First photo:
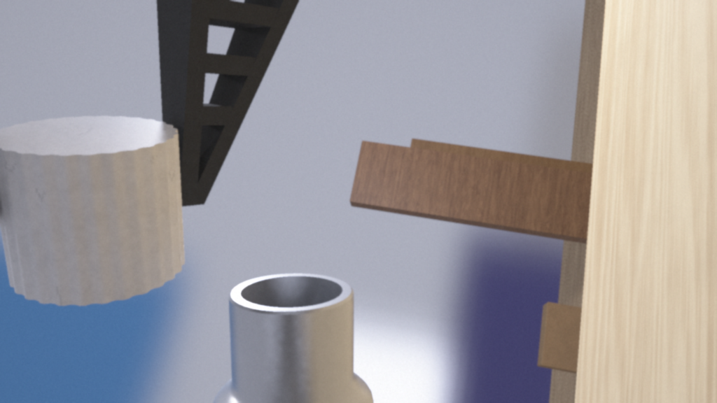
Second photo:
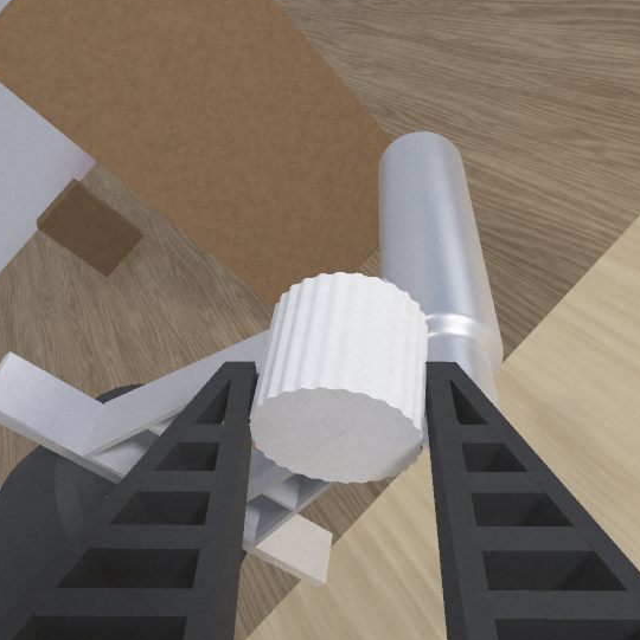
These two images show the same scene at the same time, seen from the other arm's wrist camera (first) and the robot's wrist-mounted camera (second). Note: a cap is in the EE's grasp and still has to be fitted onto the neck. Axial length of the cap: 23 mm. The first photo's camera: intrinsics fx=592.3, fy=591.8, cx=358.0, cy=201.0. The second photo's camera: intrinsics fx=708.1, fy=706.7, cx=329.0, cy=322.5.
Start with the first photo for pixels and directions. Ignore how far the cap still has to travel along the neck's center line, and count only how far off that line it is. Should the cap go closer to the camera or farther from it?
Closer
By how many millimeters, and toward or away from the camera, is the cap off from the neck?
14 mm away from the camera.
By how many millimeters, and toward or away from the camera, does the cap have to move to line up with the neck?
14 mm toward the camera.
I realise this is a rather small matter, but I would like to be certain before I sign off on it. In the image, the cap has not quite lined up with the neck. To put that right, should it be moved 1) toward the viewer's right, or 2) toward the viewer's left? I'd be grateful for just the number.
1
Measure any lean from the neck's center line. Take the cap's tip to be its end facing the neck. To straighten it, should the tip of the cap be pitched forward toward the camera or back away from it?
The tip should be pitched forward toward the camera.
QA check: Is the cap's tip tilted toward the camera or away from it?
The tip is tilted 10° away from the camera.
